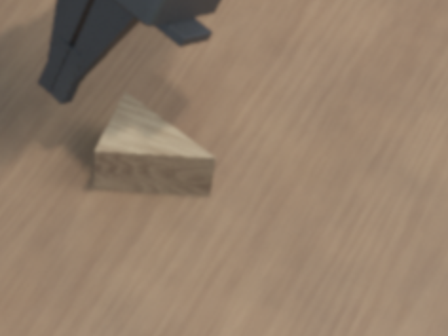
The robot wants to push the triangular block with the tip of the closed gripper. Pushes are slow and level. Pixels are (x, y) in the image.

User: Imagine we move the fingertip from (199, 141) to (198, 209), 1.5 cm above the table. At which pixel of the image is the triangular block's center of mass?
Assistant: (143, 152)

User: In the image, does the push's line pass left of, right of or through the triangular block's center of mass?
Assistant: Right of it

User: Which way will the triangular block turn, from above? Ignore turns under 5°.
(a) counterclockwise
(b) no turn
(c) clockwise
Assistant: c
